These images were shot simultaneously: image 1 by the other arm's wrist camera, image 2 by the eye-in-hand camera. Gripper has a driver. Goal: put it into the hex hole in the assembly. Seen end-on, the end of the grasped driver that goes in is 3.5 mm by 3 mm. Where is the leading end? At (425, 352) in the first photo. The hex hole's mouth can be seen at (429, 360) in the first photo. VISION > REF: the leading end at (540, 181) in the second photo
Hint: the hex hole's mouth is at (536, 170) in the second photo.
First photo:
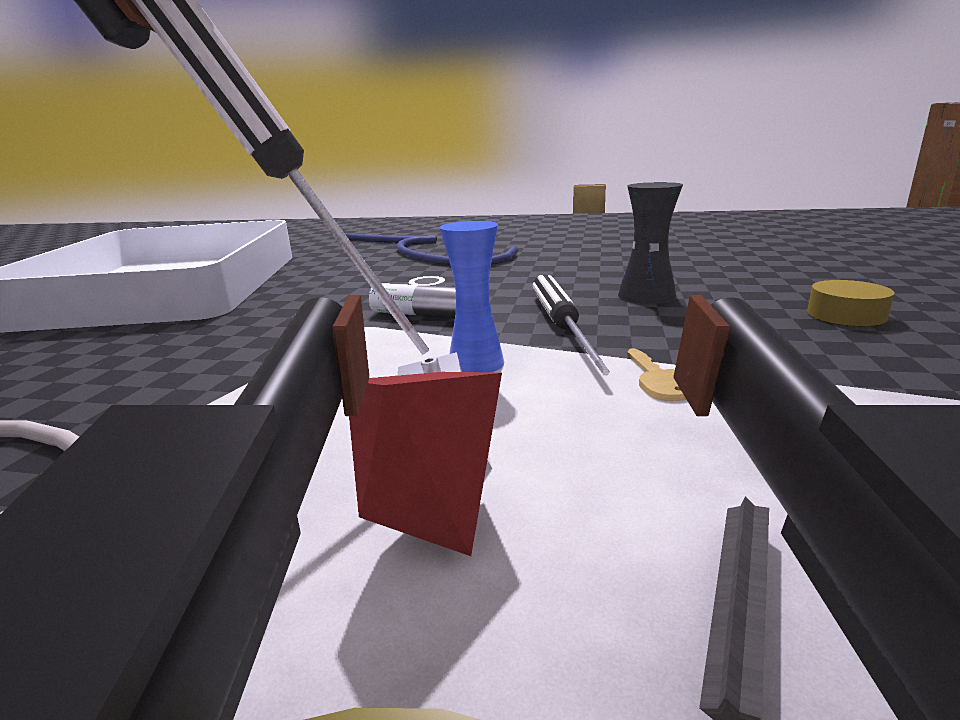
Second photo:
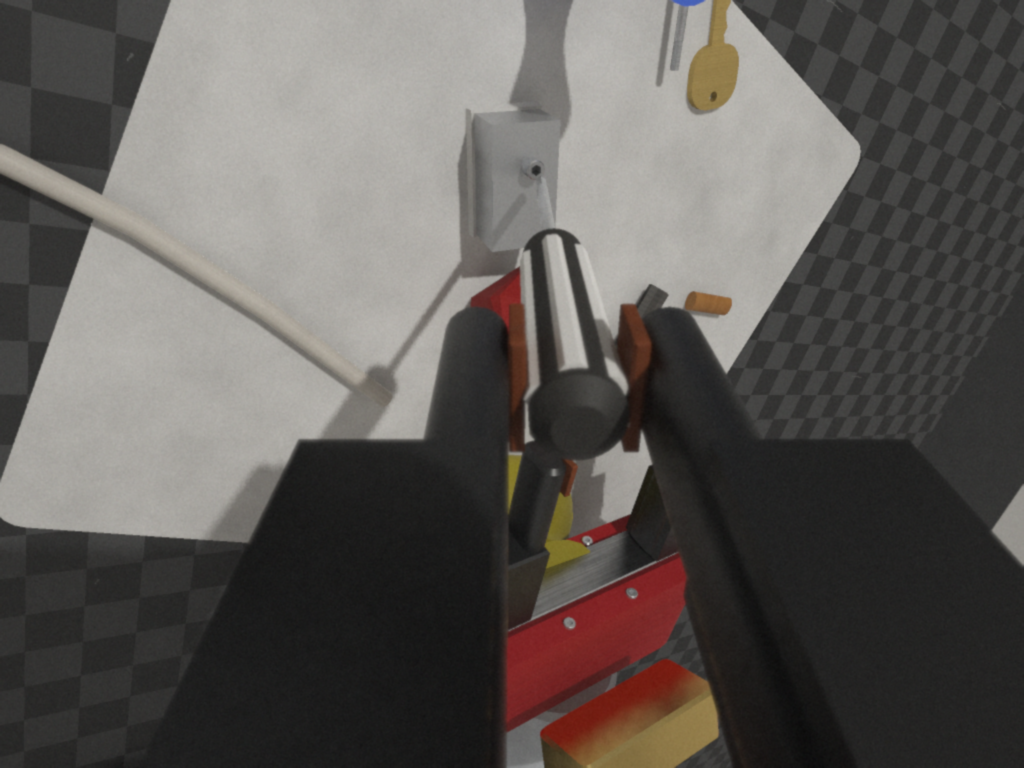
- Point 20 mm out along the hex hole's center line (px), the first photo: (414, 308)
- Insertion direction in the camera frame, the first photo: [0.22, 0.89, 0.39]
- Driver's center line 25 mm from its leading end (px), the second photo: (543, 201)
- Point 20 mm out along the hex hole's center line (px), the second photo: (561, 188)
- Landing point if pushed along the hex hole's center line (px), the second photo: (535, 177)
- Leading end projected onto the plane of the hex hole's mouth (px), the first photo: (428, 362)
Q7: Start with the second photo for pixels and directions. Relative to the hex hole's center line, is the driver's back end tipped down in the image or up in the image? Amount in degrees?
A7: Up, 4°
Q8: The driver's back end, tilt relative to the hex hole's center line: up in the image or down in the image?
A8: Up
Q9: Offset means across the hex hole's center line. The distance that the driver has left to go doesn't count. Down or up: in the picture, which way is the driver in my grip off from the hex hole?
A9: down
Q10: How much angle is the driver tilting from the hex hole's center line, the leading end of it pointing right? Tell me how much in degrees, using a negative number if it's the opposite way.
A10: 21
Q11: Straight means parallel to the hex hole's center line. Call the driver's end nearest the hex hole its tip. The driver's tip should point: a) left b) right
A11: a
